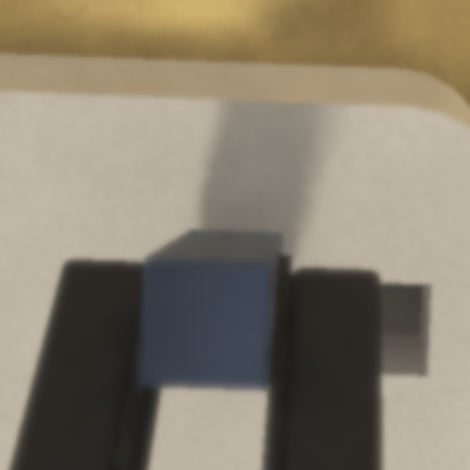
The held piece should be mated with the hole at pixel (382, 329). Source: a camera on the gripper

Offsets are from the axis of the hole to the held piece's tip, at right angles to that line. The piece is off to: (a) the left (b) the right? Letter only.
a
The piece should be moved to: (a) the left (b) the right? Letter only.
b
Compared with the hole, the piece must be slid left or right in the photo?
Right
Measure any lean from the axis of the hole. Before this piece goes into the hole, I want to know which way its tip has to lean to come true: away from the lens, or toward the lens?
Toward the lens
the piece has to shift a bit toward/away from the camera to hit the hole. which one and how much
away, 5.0 mm
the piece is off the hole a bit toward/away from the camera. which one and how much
toward, 5.0 mm
